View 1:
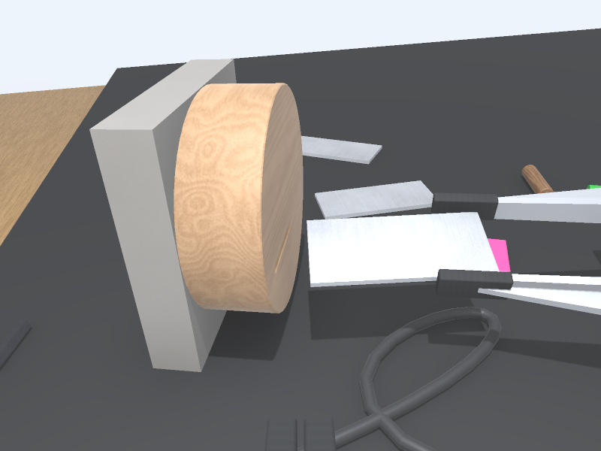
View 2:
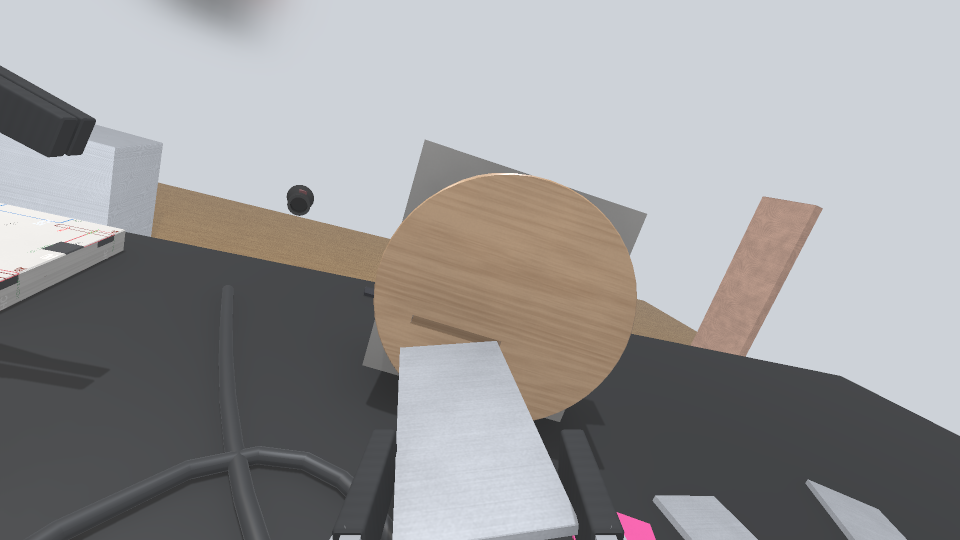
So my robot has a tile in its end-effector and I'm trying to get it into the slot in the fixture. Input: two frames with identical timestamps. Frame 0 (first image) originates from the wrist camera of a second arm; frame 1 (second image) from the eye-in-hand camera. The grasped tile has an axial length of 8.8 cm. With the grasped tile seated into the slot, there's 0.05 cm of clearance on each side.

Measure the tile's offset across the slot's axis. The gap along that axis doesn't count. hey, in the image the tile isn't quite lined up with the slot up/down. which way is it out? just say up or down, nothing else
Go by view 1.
down

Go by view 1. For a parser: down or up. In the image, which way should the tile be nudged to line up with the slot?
up

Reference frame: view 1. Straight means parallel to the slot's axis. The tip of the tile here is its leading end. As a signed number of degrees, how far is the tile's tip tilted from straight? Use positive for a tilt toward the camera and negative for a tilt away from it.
+8.2°

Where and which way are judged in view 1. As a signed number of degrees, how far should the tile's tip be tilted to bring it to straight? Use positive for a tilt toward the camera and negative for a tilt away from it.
-8.2°

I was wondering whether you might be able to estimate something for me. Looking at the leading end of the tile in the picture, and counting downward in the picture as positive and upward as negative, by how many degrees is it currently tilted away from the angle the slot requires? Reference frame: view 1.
+5.3°

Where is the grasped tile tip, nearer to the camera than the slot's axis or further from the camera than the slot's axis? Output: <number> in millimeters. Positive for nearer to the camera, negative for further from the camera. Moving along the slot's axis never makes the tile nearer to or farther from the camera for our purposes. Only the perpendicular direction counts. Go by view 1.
0.4

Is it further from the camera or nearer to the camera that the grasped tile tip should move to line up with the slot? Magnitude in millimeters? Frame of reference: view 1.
Further, 0.4 mm

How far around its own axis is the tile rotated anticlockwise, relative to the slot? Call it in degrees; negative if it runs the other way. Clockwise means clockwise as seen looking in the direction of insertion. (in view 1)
17.9
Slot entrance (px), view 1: (282, 246)
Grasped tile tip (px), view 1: (308, 252)
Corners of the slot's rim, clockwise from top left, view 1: (289, 222), (289, 228), (275, 273), (274, 266)
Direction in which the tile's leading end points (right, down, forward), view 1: [-1.00, 0.05, 0.00]
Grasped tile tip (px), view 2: (449, 347)
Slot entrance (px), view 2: (456, 332)
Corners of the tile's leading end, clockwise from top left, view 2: (400, 347), (496, 340), (496, 347), (400, 354)
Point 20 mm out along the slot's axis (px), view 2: (453, 352)
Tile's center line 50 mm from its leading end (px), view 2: (465, 426)
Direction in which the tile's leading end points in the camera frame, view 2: [-0.16, -0.29, 0.94]
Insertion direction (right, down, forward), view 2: [0.00, -0.24, 0.97]
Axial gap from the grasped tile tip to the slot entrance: 12.8 mm
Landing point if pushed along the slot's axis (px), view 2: (451, 335)
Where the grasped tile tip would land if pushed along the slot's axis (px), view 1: (282, 251)

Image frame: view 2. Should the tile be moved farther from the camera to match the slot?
No

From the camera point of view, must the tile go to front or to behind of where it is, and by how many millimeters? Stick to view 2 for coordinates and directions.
To front, 1.5 mm
